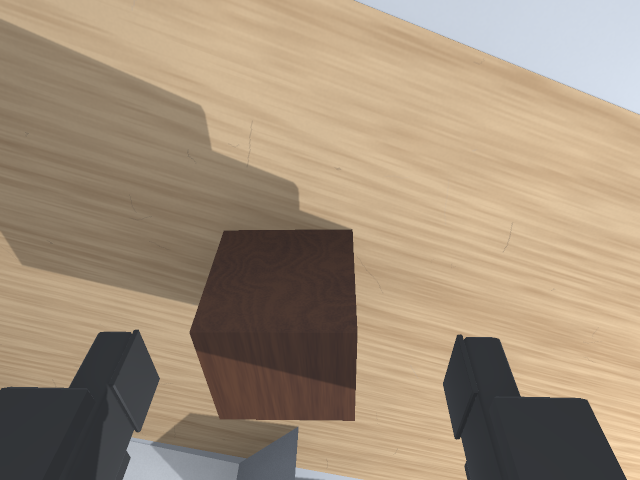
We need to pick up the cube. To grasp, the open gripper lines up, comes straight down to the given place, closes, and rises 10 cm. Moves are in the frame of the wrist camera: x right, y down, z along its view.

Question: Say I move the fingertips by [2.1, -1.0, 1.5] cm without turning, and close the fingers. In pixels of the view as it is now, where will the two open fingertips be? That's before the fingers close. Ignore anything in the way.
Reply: [234, 312] and [501, 316]

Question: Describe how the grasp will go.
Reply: A finger hits the cube on the way in.
